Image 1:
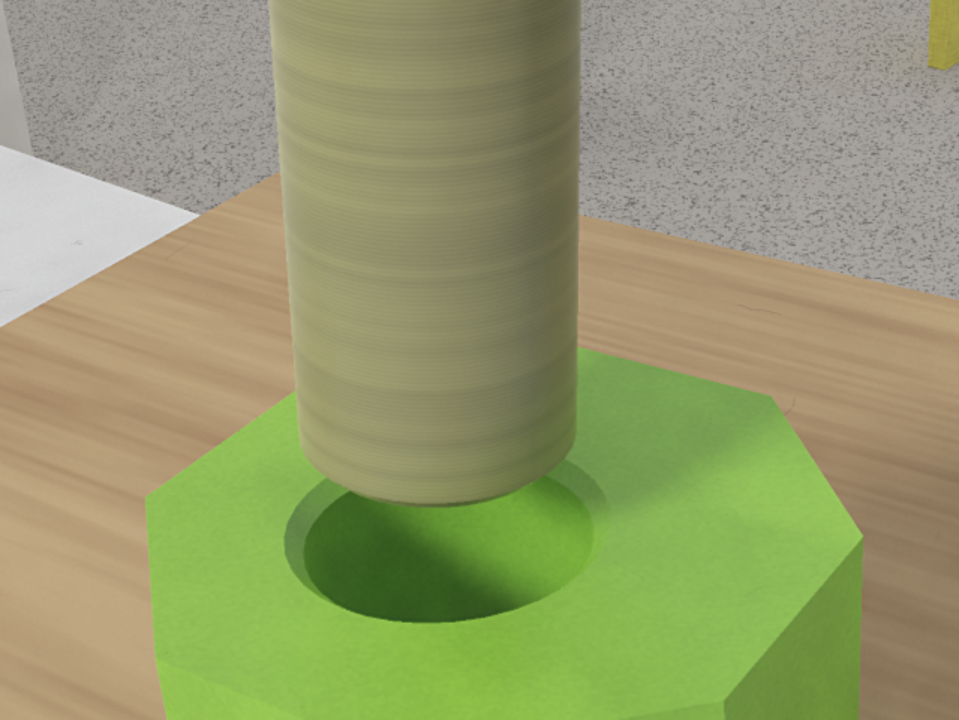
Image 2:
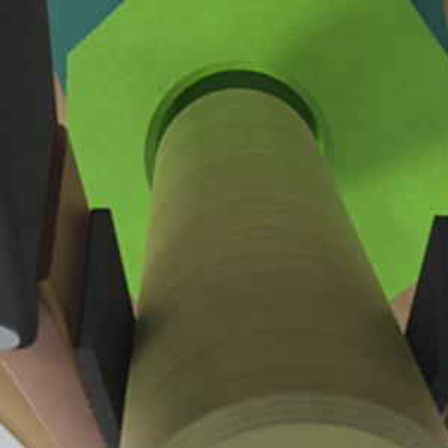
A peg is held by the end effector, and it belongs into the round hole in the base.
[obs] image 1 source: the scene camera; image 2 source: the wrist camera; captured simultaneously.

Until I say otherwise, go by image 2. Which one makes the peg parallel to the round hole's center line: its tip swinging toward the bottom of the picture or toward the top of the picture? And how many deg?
down, 1 degree
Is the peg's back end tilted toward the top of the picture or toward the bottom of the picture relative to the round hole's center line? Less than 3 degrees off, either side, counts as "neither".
neither
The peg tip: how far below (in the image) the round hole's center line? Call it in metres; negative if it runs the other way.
-0.0002
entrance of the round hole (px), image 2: [239, 160]
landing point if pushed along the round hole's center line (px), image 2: [239, 159]
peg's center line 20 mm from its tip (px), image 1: [433, 281]
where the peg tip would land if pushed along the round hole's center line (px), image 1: [446, 523]
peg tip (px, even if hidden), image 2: [238, 172]
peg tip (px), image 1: [438, 440]
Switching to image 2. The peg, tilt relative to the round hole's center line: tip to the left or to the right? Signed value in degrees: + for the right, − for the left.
-3
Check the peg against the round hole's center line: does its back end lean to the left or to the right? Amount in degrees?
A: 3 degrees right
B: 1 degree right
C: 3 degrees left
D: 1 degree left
A
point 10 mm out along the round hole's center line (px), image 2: [238, 172]
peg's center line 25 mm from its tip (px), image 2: [243, 210]
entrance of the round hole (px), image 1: [447, 524]
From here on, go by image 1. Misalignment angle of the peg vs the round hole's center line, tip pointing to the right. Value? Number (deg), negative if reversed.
-3
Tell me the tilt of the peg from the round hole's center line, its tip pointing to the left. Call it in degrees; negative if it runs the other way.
3
